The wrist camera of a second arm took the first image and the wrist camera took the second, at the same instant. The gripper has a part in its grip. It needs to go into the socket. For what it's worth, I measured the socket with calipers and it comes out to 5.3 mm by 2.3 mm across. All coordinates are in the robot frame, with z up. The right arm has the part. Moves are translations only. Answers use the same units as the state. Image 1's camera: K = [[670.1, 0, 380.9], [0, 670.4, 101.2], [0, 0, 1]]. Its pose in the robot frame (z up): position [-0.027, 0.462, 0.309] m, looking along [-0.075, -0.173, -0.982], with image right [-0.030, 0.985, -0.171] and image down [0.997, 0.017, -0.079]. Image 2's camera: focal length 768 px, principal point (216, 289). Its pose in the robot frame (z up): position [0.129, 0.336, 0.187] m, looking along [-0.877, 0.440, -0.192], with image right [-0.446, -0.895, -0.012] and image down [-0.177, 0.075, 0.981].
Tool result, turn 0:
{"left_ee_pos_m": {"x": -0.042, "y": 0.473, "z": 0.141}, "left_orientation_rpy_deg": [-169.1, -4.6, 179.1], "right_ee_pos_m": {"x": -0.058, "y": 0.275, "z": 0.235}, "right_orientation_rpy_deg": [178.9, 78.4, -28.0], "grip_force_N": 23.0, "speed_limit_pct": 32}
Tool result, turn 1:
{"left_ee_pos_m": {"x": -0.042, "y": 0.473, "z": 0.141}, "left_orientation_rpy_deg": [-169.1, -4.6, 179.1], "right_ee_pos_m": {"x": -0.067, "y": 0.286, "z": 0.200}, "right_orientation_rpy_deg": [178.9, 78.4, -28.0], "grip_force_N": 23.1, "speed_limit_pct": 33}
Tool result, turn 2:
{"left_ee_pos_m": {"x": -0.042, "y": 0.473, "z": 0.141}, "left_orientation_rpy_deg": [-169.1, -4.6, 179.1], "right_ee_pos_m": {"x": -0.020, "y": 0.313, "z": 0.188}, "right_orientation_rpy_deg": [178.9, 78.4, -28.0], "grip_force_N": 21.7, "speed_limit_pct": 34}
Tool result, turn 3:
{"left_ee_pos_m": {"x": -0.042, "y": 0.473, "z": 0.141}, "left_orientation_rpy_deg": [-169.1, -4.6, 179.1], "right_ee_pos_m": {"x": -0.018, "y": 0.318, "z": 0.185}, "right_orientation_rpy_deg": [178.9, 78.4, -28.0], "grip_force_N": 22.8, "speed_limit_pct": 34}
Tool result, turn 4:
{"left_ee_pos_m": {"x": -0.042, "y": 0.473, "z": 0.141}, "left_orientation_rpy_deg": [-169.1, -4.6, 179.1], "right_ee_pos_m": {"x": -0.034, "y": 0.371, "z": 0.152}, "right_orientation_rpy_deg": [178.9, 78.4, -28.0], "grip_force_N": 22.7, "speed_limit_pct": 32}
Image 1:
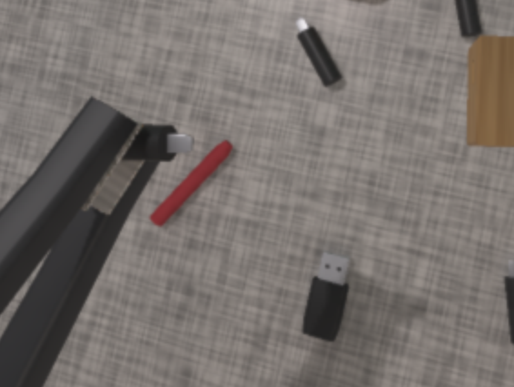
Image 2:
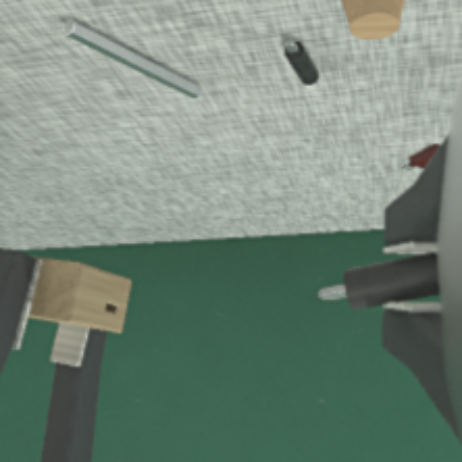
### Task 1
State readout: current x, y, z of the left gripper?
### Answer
{"x": -0.042, "y": 0.473, "z": 0.141}
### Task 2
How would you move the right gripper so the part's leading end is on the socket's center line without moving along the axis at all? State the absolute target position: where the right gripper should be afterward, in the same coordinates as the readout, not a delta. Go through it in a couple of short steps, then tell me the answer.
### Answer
Now at {"x": -0.034, "y": 0.371, "z": 0.152}
Move by {"x": -0.019, "y": 0.002, "z": 0.008}
x: -0.034 - 0.019 = -0.053
y: 0.371 + 0.002 = 0.373
z: 0.152 + 0.008 = 0.160
=> {"x": -0.053, "y": 0.373, "z": 0.160}
